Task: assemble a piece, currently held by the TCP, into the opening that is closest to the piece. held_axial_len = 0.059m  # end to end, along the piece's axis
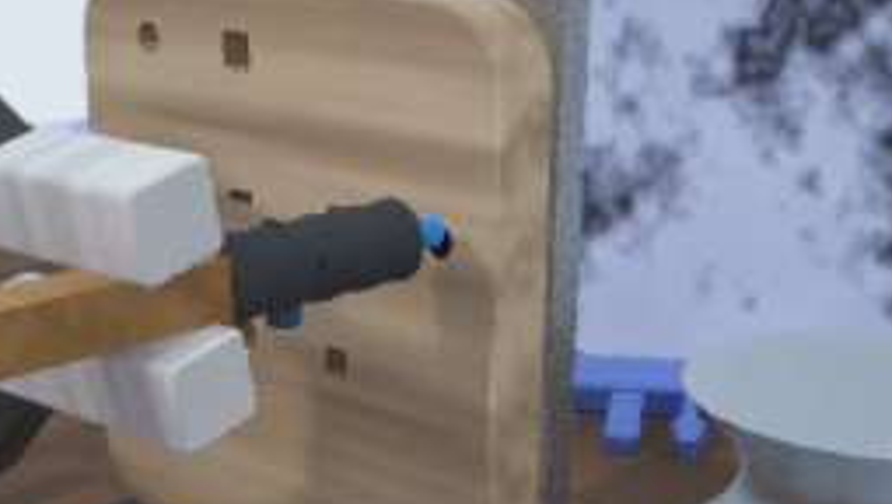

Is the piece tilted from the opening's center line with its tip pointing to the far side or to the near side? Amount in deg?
2 degrees to the near side
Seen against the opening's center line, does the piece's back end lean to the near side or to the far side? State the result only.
Far side
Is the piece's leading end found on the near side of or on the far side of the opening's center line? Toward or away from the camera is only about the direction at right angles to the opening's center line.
Near side
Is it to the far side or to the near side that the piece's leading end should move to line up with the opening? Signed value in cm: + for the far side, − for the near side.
0.40
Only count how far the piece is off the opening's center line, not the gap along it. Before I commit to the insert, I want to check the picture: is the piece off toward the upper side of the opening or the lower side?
It's off toward the upper side in the picture.
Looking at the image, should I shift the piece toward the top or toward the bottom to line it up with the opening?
Shift it toward the bottom of the image.
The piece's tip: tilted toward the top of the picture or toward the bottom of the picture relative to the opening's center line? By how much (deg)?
1 degree down
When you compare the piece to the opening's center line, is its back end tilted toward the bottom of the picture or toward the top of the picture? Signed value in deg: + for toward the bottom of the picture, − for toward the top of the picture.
-1
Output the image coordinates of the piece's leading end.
(432, 230)
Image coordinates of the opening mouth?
(438, 241)
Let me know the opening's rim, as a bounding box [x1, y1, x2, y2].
[425, 223, 452, 259]
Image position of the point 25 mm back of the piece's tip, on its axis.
(263, 270)
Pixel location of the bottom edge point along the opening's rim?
(443, 259)
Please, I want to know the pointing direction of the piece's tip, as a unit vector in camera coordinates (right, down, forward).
[0.72, -0.25, 0.65]
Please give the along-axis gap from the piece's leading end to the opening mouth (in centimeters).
0.47
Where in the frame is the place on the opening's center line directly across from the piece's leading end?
(411, 249)
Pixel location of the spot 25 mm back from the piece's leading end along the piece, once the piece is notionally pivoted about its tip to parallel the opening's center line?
(269, 273)
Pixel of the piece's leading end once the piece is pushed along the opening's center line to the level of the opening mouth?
(460, 222)
